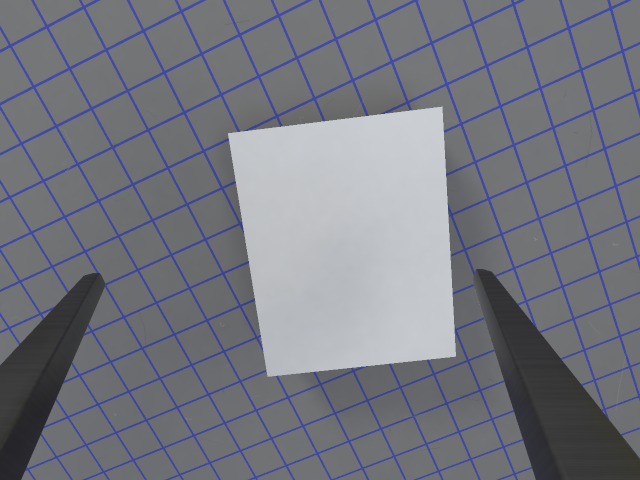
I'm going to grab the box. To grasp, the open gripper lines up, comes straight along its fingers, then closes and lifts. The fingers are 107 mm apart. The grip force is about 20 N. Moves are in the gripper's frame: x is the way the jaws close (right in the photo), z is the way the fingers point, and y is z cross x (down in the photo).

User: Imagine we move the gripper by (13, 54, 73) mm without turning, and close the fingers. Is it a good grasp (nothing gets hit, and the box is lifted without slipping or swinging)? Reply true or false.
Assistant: false
